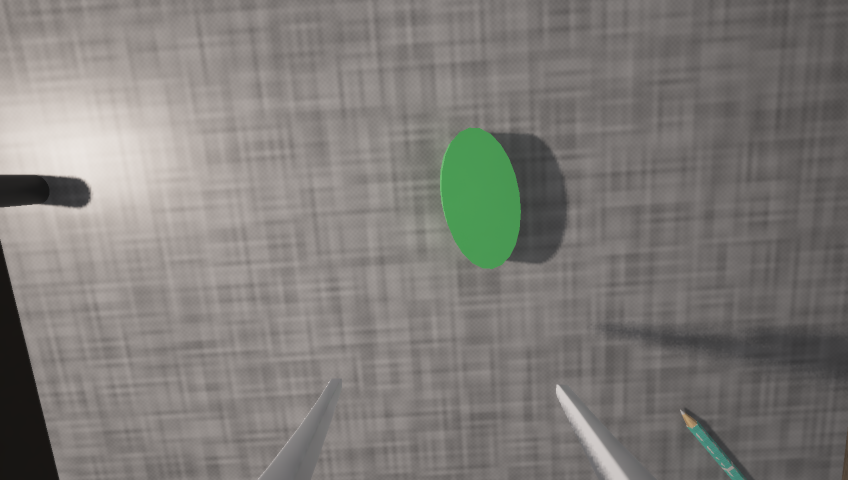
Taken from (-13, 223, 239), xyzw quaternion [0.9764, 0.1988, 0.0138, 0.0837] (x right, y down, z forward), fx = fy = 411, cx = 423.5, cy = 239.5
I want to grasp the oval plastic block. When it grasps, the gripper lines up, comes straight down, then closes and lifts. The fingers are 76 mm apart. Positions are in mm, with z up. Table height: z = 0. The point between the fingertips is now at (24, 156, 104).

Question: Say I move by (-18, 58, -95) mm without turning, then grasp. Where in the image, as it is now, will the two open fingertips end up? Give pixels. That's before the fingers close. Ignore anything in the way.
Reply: (383, 195) and (519, 198)

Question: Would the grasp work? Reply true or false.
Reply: true
